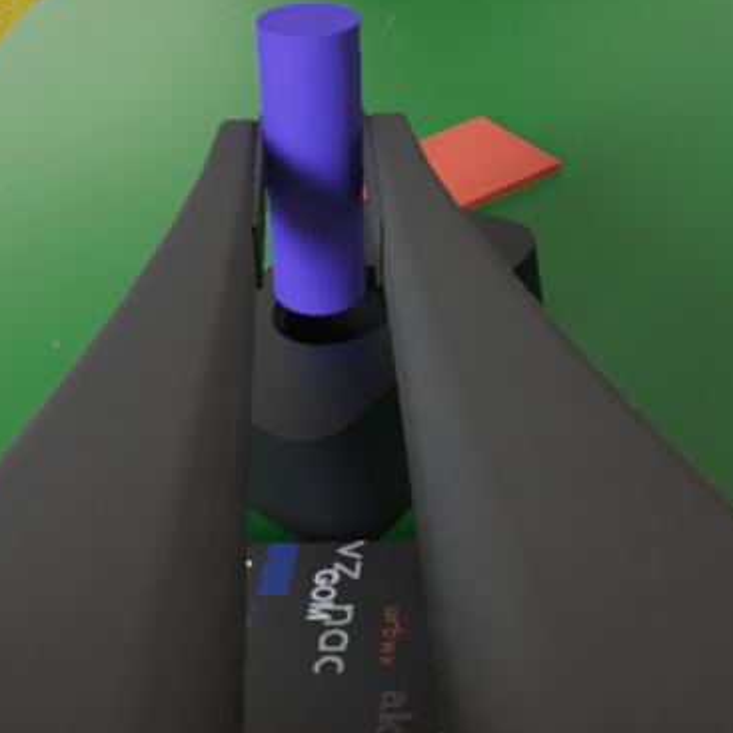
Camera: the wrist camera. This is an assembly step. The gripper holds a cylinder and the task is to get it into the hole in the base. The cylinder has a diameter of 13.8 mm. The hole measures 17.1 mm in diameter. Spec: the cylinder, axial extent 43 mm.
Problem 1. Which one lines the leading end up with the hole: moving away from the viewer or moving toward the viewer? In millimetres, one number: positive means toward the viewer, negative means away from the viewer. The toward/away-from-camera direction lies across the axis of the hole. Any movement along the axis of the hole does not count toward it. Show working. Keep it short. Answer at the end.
Leading end at (320, 287), hole at (337, 303)
Gap along the axis ≈ 1.4 mm
Pushed straight in, it lands at (322, 295)
Its miss has a component of 11.3 px away from the viewer
Scale that way ≈ 3.64 px/mm
Offset = 11.3 / 3.64 = 3.1 mm
Answer: 3.1
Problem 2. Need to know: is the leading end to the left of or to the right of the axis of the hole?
left
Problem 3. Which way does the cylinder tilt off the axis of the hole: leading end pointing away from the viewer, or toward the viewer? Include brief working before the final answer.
If it were straight, the cylinder would be seen about 57° from end-on
It's seen about 55° from end-on
Its upper end leans 57 - 55 = 2° toward the viewer, so its leading end points away from the viewer
Answer: away
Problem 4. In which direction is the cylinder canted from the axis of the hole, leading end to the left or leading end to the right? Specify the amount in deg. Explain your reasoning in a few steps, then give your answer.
Leading end at (320, 287)
30 mm back along its center line: (311, 108)
If it were straight, that would be at (271, 111)
The difference has a component of 39.4 px to the right
At about 7.25 px/mm, that's 39.4 / 7.25 = 5.4 mm
Its upper end leans asin(5.4 / 30) = 10° that way, so its leading end points to the left
Answer: 10° left
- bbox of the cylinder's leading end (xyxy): [275, 262, 365, 314]
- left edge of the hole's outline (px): (282, 317)
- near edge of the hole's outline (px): (346, 335)
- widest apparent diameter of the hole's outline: 113 px
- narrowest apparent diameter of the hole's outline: 63 px
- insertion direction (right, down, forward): [0.22, 0.87, 0.45]
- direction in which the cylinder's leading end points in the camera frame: [0.03, 0.88, 0.47]
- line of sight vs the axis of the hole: 56°
